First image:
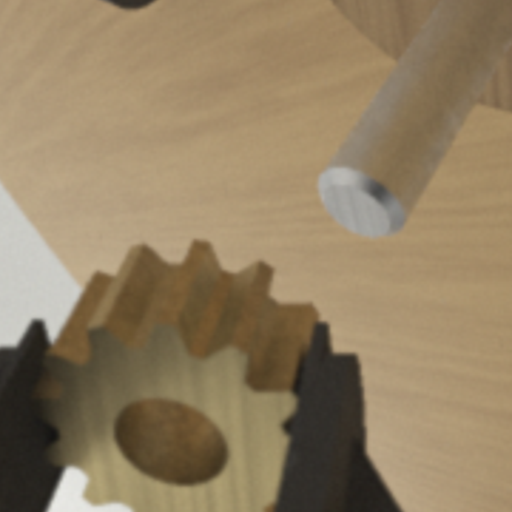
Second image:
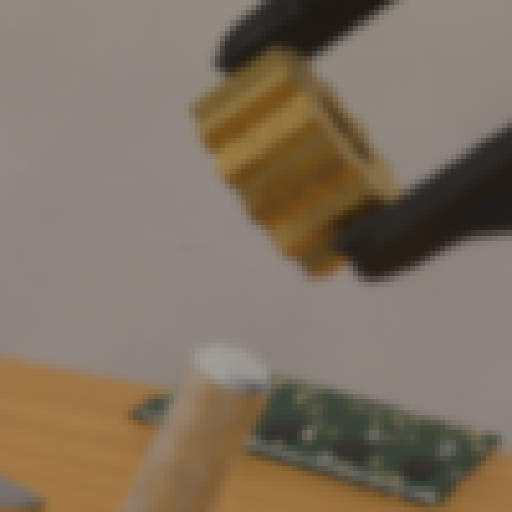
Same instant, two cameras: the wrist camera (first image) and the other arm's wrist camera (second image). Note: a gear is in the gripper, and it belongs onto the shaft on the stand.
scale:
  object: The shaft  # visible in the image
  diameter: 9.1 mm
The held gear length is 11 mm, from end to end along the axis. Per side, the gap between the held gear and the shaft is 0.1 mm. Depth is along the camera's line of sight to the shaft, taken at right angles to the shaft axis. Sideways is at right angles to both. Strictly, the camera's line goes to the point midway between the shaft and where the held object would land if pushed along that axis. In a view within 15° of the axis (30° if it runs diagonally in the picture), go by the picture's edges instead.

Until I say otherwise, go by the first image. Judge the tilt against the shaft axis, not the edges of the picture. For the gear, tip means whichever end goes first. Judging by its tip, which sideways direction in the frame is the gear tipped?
Left
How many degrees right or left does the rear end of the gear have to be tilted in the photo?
9.1° left.
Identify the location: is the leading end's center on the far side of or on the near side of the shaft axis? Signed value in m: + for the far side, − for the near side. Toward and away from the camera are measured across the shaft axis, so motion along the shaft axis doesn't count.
+0.004
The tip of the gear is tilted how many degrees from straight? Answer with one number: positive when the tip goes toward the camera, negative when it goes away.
-29.4°
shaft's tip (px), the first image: [355, 211]
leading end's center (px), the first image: [201, 354]
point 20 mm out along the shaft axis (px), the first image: [248, 384]
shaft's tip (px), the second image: [236, 362]
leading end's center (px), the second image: [256, 189]
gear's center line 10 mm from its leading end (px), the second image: [334, 136]
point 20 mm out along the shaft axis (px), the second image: [310, 206]
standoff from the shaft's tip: 0.019 m
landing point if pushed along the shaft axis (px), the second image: [191, 332]
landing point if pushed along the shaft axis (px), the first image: [302, 202]
